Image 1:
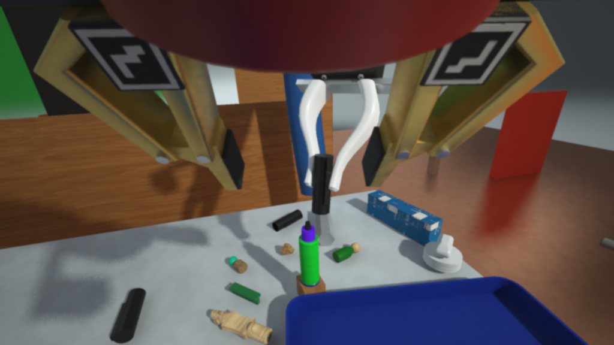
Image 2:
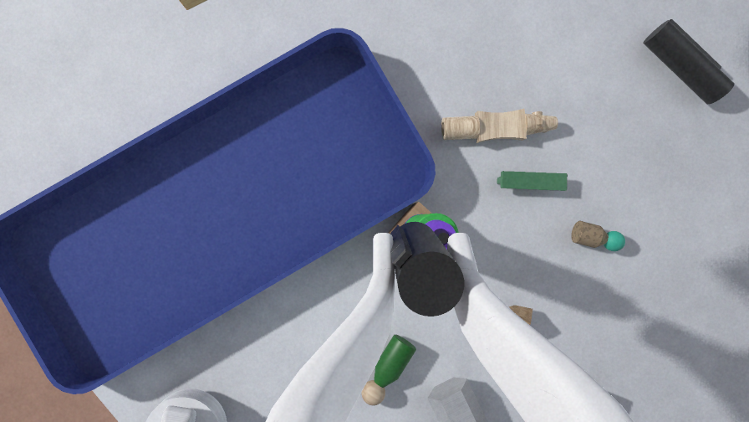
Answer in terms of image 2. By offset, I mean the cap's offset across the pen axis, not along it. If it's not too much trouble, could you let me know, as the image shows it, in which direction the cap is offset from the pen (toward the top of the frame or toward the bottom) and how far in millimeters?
Toward the bottom of the frame, 1.8 mm

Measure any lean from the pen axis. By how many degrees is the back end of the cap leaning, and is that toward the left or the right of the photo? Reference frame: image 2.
2°, toward the left.

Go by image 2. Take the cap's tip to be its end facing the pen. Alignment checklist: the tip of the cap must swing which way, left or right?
left

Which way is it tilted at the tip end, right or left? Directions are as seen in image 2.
right

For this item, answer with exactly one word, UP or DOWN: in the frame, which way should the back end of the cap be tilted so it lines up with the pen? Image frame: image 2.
UP

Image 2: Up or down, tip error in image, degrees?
Up 8°

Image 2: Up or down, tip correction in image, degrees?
Down 8°

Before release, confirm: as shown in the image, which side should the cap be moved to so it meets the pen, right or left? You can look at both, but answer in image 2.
Right
